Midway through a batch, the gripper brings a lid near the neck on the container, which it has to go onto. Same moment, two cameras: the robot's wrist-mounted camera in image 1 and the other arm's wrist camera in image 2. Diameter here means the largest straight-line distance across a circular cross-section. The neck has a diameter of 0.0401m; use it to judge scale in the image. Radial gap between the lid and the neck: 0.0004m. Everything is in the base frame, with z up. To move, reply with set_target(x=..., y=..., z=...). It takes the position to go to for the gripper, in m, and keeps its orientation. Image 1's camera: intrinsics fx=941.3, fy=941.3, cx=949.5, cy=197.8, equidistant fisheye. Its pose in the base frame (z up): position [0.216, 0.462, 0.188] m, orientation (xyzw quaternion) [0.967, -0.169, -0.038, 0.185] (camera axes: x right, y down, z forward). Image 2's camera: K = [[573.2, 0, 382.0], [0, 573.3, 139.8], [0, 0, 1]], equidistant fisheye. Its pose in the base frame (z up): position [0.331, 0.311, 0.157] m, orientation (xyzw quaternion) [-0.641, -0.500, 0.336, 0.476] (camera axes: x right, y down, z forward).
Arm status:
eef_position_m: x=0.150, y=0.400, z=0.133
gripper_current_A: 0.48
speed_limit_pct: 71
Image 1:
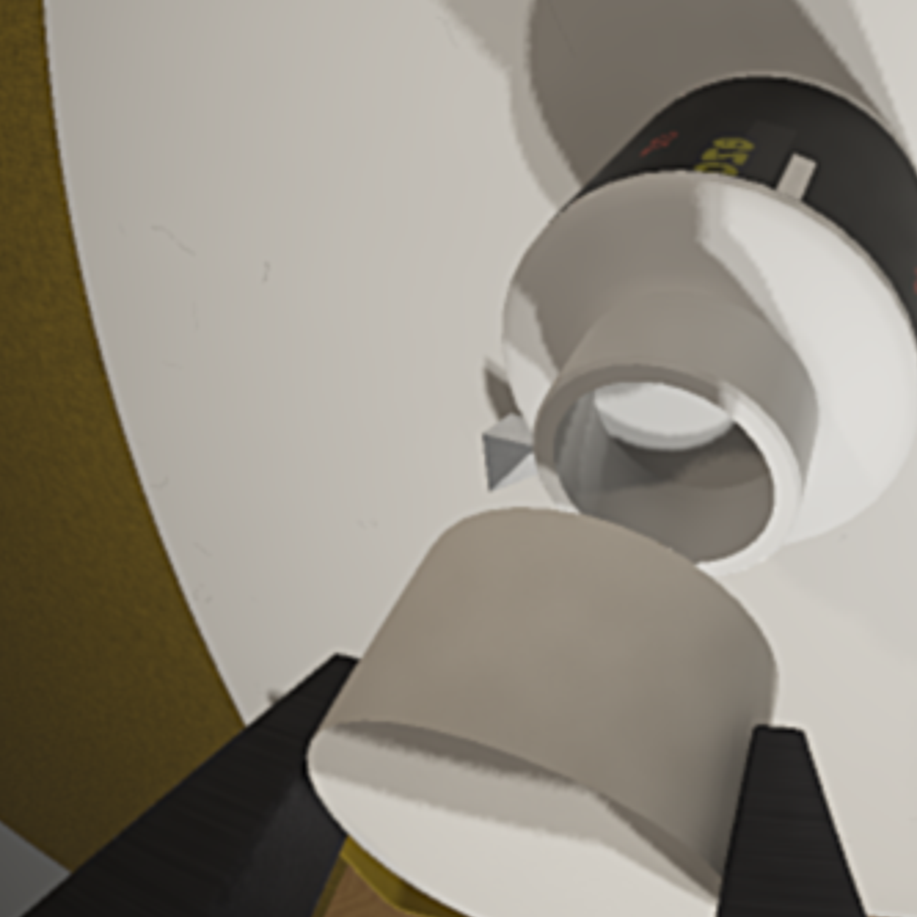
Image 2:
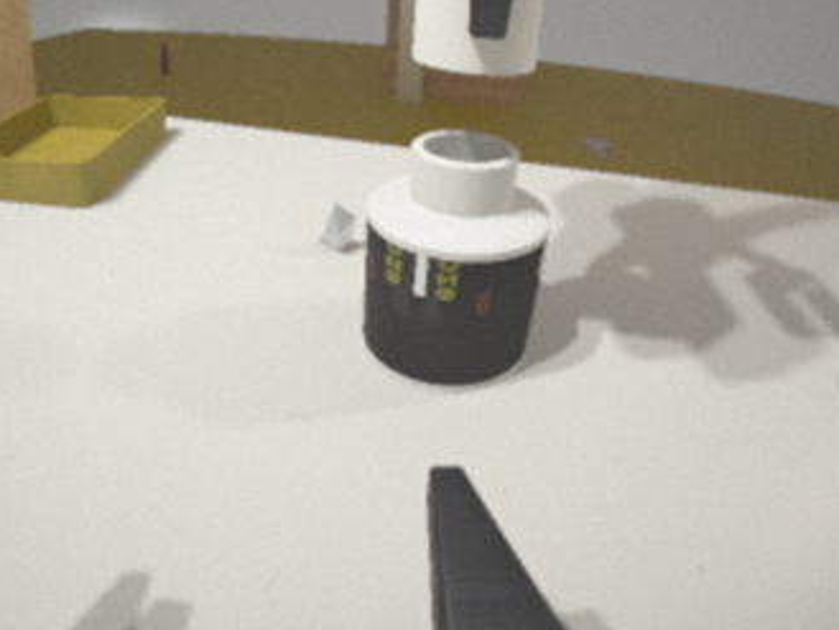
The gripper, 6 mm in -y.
set_target(x=0.150, y=0.394, z=0.133)
